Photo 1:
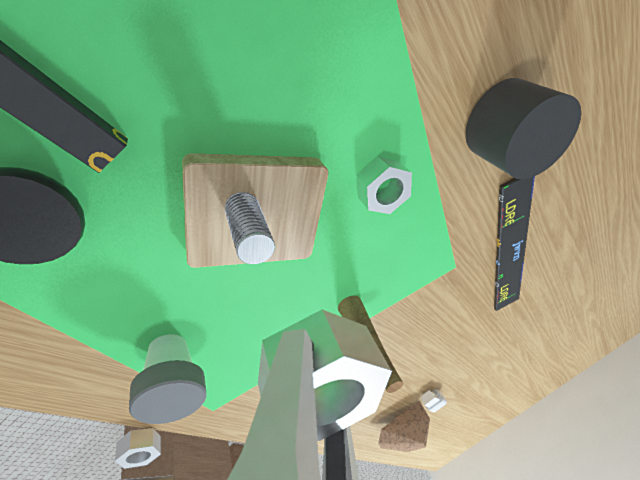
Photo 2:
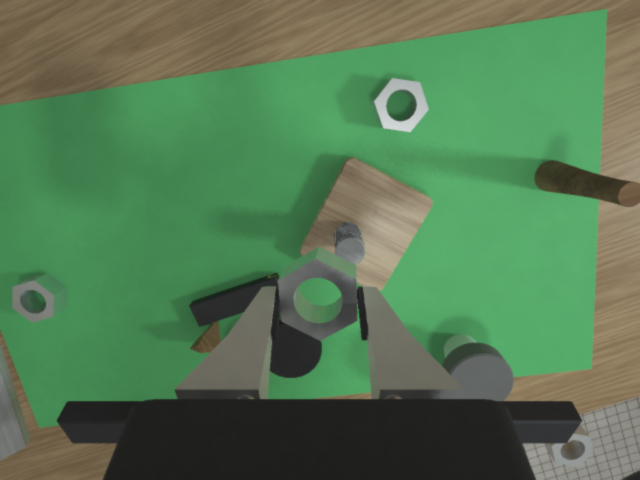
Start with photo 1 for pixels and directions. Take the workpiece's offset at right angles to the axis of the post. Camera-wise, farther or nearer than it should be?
Nearer

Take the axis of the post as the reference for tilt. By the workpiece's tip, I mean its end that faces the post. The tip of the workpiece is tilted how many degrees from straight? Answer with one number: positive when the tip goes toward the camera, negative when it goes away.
-3.5°

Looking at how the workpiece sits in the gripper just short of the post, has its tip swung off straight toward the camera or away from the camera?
Its tip has swung 3.5° away from the camera.

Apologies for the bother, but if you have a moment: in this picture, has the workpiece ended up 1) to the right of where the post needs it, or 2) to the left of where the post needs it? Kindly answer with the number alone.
1

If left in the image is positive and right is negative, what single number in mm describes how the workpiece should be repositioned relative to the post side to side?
+5.0 mm

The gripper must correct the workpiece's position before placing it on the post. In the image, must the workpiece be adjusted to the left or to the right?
To the left
